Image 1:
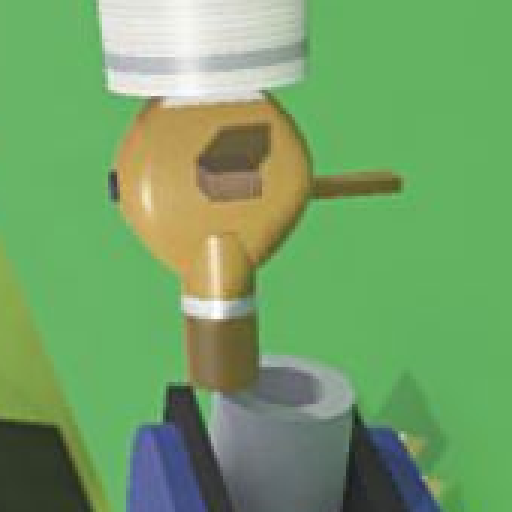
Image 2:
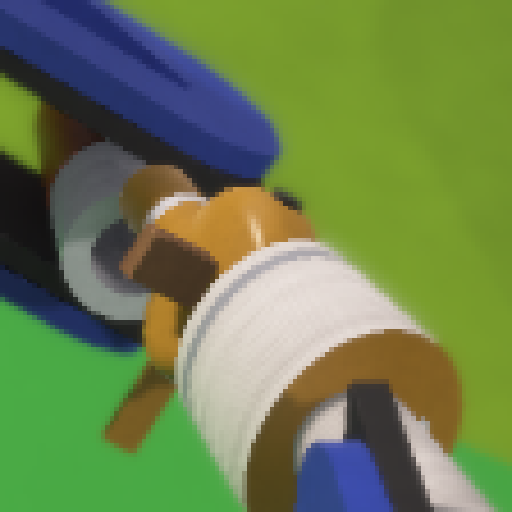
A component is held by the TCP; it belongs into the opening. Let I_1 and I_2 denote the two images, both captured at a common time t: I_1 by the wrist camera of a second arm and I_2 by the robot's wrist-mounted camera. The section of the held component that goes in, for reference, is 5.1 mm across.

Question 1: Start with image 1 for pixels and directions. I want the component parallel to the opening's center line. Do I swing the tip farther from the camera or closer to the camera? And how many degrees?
farther, 8 degrees

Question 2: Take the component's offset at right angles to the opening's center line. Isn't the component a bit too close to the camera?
Yes

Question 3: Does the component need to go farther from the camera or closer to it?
Farther from the camera, by 3 mm.

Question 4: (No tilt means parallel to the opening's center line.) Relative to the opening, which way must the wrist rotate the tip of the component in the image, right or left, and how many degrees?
Left, 8 degrees

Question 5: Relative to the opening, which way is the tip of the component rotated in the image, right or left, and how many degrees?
Right, 8 degrees

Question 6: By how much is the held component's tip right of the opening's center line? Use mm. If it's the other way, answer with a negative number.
-4
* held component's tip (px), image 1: (223, 380)
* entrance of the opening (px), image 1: (284, 386)
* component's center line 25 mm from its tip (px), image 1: (205, 31)
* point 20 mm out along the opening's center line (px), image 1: (311, 125)
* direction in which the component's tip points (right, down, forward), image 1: [0.09, 0.98, 0.17]
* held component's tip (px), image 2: (154, 197)
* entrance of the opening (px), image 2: (133, 256)
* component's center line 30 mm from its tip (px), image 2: (318, 402)
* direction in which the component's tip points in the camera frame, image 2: [-0.19, -0.35, 0.92]
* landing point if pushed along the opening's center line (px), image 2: (152, 190)
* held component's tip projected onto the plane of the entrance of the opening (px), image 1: (222, 396)
